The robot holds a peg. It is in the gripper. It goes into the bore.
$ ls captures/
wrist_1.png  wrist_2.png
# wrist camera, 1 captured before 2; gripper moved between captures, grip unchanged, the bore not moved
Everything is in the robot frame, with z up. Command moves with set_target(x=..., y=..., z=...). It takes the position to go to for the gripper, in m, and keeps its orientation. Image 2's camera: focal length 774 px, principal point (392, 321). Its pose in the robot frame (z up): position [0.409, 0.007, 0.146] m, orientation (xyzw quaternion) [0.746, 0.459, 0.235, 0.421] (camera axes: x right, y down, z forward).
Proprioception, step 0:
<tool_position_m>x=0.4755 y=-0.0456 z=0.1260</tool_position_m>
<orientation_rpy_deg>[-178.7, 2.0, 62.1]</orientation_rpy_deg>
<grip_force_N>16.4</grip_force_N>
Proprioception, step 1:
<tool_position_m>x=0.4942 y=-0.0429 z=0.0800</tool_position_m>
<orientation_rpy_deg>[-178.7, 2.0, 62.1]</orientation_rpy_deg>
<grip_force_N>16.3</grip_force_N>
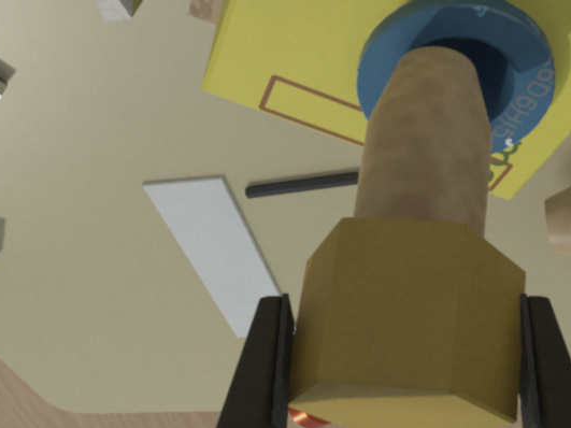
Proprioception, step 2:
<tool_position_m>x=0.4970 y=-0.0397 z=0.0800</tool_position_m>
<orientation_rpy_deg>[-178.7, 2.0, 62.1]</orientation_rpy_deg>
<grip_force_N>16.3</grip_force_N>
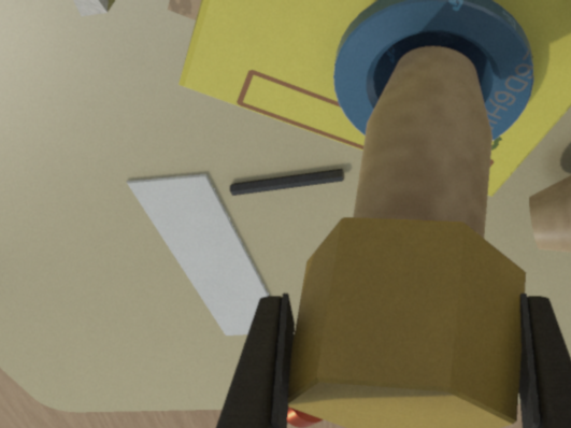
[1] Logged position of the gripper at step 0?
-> x=0.4755 y=-0.0456 z=0.1260

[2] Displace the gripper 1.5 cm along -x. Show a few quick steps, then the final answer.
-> Now at x=0.4970 y=-0.0397 z=0.0800
Move by x=-0.0150 y=0.0000 z=0.0000
x: 0.4970 - 0.0150 = 0.4820
y: -0.0397 + 0.0000 = -0.0397
z: 0.0800 + 0.0000 = 0.0800
Answer: set_target(x=0.4820, y=-0.0397, z=0.0800)

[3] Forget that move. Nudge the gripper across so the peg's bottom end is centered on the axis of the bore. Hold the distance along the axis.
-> set_target(x=0.5014, y=-0.0424, z=0.0800)
